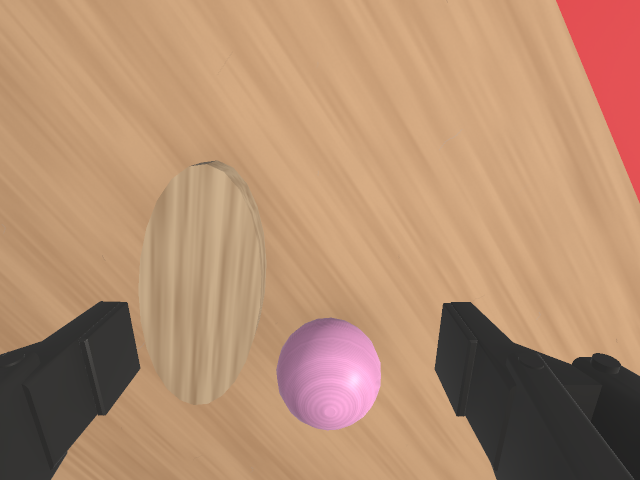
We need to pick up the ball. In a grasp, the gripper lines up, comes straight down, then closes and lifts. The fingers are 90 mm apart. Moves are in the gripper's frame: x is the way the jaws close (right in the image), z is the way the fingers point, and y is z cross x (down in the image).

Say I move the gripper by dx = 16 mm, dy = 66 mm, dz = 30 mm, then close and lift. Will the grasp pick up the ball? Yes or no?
No

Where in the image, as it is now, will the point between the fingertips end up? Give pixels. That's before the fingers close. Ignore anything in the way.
(333, 426)

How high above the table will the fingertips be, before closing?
30 mm

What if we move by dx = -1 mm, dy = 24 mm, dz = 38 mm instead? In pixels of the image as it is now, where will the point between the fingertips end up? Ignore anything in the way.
(294, 332)
